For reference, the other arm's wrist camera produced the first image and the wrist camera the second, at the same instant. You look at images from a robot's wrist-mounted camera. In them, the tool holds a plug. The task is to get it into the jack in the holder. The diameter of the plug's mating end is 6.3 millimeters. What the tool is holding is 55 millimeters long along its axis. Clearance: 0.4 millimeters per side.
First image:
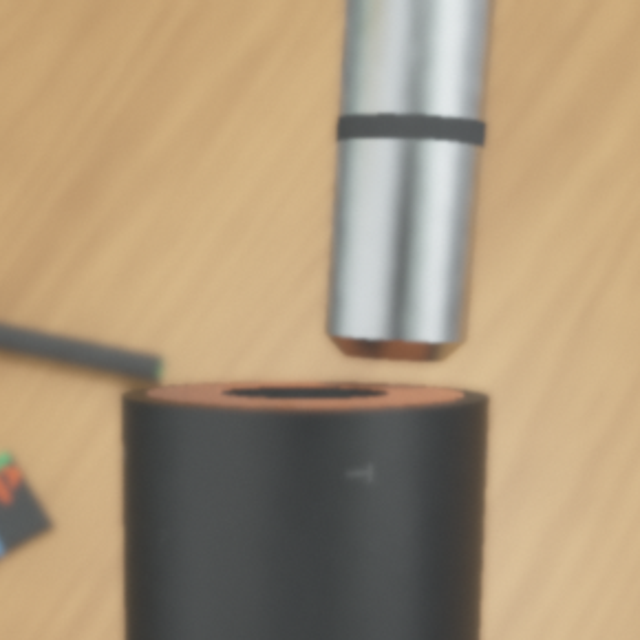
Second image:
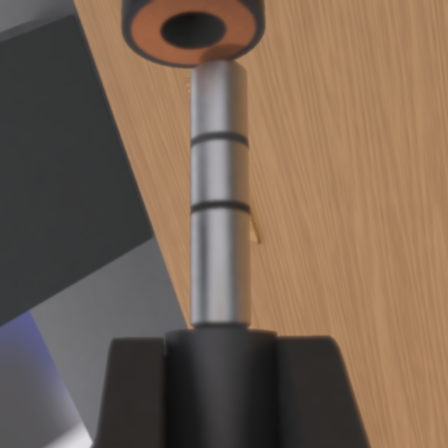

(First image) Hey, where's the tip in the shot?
(393, 358)

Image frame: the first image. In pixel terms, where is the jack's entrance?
(303, 393)

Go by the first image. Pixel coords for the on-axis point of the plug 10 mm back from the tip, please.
(411, 121)

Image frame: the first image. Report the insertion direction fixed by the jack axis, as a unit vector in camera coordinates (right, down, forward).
[0.00, 0.98, 0.21]

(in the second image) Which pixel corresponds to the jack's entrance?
(193, 30)

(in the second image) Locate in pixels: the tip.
(218, 66)

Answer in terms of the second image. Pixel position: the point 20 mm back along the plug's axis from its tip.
(220, 239)

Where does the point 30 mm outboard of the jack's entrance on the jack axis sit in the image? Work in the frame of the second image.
(198, 312)

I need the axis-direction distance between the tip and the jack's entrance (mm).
1

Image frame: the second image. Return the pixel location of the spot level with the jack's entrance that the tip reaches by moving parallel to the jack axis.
(218, 57)

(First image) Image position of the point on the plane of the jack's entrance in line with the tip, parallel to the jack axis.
(393, 385)

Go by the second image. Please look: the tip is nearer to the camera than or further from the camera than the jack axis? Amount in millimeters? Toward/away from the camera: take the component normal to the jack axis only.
5 mm further

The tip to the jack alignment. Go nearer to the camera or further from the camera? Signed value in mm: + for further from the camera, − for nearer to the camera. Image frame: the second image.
-5

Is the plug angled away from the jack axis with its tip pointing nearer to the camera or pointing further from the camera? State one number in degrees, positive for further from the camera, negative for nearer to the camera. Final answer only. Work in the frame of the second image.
-3

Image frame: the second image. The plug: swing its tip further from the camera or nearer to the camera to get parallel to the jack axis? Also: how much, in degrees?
3° further

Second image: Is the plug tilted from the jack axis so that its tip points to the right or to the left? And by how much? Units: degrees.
1° right
